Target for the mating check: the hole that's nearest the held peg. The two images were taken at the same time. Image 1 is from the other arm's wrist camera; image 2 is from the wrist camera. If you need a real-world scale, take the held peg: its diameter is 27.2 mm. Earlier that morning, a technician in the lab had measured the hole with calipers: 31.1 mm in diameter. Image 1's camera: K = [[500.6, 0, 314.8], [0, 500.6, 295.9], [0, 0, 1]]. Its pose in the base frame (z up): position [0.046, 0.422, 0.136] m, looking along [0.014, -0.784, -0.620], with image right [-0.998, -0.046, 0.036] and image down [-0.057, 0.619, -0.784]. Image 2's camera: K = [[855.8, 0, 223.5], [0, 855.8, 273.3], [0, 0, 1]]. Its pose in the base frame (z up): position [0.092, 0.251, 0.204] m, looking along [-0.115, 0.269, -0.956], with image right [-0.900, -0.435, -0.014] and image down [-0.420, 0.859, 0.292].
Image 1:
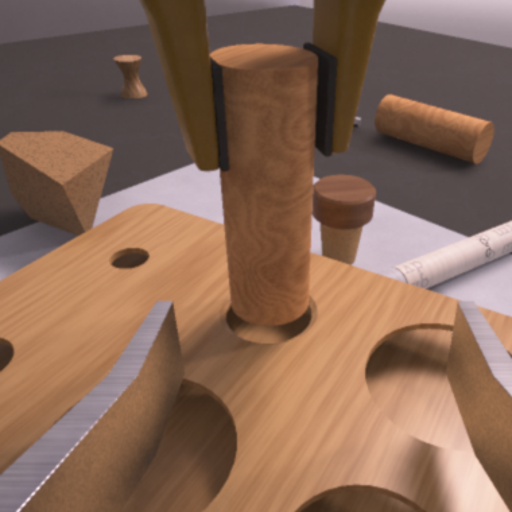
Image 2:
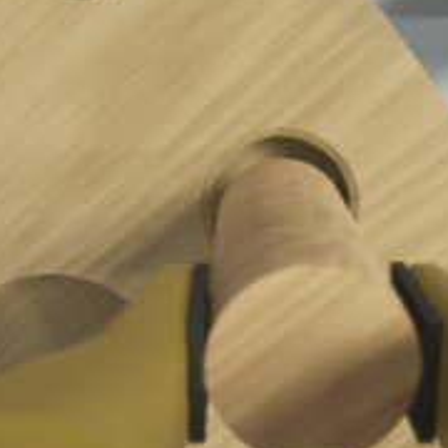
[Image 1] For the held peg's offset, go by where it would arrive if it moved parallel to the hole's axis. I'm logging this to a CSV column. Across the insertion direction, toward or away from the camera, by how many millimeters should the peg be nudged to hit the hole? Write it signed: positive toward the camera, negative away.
-1.6

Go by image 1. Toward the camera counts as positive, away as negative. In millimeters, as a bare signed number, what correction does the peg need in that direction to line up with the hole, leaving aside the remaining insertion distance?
-1.6
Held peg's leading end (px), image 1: (270, 299)
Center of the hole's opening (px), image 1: (269, 310)
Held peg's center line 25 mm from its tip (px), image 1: (268, 238)
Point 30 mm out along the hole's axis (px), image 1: (267, 239)
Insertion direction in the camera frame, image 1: [-0.04, 0.78, 0.62]
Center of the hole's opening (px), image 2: (279, 207)
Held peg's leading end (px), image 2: (280, 221)
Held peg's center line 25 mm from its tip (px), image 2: (287, 253)
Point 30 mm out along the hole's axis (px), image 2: (287, 242)
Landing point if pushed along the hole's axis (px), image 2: (279, 215)
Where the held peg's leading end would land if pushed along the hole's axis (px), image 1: (270, 313)
